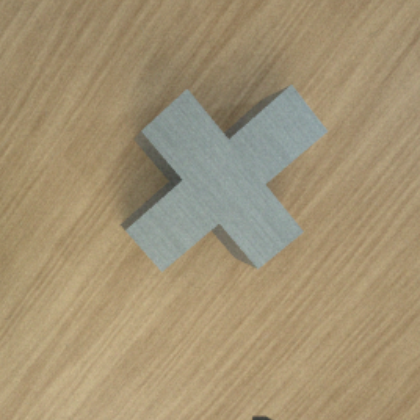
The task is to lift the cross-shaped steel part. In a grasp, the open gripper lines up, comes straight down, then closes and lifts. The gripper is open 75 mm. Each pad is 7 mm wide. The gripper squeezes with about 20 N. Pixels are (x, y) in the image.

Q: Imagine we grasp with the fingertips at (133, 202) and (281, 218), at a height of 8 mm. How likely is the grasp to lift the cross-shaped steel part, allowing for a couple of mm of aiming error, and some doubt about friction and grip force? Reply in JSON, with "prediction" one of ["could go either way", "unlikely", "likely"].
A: {"prediction": "likely"}
